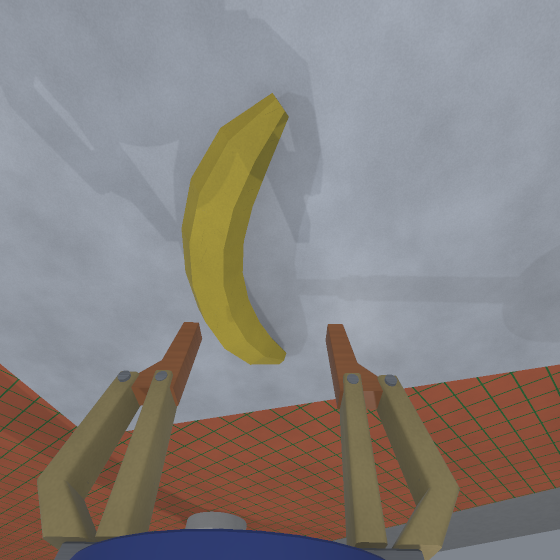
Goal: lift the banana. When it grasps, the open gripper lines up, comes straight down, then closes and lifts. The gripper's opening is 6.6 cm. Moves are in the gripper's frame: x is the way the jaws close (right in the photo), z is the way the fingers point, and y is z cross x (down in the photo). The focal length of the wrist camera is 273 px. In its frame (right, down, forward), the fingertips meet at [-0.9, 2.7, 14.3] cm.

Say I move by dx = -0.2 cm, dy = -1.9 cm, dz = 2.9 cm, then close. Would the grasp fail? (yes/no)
yes
